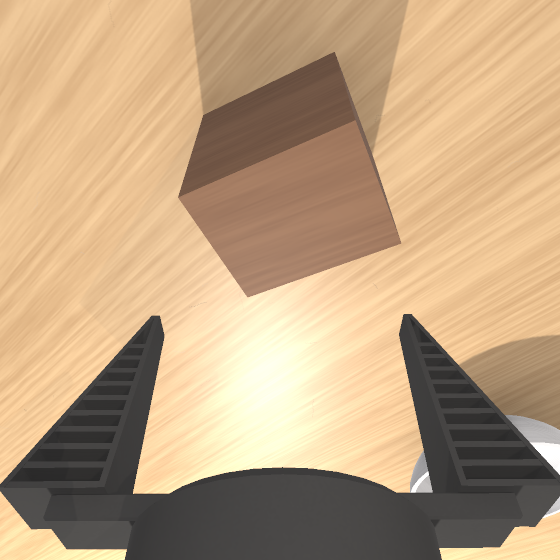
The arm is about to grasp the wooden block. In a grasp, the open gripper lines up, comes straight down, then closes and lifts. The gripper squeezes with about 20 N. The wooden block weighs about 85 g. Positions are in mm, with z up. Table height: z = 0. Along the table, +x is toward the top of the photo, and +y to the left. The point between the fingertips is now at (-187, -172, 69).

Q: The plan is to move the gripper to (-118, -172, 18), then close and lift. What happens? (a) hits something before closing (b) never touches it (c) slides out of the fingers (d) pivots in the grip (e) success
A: c

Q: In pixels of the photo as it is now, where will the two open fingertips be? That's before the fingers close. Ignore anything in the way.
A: (156, 64) and (405, 62)

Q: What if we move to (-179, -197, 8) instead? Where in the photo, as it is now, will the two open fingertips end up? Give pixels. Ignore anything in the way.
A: (244, 208) and (434, 207)

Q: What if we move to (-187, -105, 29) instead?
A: (12, 254) and (213, 253)

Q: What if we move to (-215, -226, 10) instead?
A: (310, 276) and (481, 275)

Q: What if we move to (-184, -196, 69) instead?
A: (232, 319) and (474, 317)
